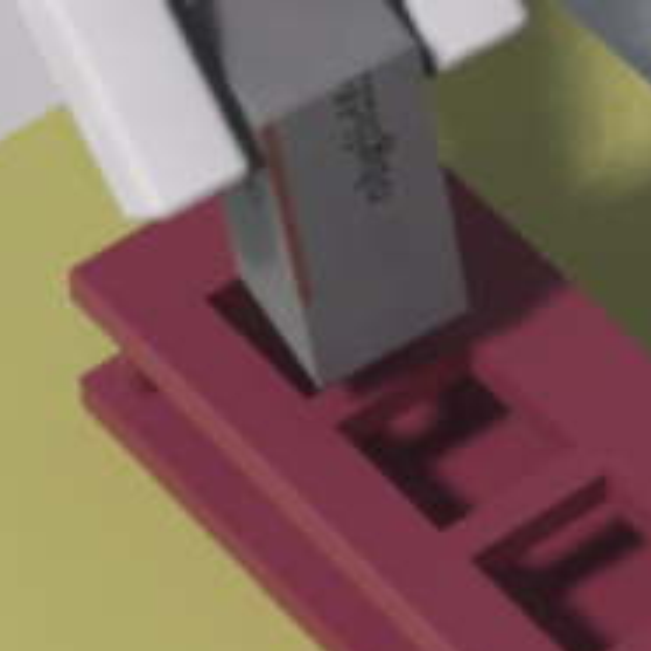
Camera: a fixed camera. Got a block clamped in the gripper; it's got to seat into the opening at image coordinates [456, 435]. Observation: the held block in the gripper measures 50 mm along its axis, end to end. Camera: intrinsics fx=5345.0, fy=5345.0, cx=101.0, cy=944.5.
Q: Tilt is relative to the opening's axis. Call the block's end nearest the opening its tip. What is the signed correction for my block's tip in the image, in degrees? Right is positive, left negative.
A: -6°
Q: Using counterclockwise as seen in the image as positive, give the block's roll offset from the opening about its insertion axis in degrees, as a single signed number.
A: -9
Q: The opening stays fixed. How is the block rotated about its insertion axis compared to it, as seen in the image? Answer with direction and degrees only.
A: clockwise 9 degrees
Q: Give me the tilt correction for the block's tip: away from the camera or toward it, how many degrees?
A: Toward the camera, 5°
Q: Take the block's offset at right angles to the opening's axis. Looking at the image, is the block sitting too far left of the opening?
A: Yes
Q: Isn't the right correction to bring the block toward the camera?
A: Yes
